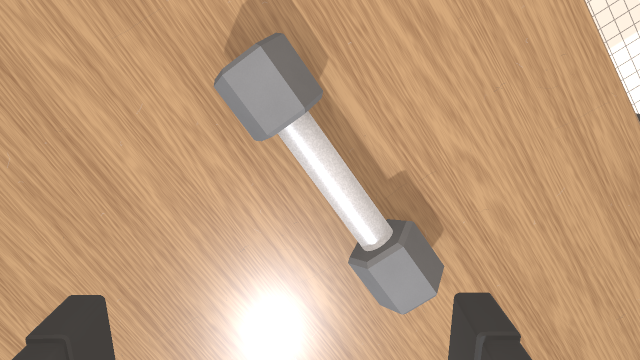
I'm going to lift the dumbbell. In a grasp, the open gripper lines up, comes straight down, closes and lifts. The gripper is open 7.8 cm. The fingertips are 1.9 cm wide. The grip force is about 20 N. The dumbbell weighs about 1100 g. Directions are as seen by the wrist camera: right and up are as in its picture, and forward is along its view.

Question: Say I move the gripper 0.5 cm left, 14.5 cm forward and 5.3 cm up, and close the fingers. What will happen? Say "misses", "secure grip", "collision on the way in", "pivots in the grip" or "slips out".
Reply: misses

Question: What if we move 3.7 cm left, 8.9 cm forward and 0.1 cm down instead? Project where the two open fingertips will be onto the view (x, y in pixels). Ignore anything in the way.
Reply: (129, 263) and (305, 262)

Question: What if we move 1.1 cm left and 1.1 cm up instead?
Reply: (66, 287) and (403, 285)

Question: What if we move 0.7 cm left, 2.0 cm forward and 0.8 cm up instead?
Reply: (121, 281) and (401, 279)

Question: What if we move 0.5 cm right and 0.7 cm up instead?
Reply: (135, 304) and (472, 302)

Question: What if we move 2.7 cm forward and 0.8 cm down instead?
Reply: (158, 327) and (421, 325)

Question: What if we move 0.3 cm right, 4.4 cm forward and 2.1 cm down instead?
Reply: (187, 350) and (418, 348)

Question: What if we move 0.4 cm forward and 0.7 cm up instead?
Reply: (121, 301) and (444, 299)

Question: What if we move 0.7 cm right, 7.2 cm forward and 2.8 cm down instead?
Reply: (217, 338) and (411, 336)
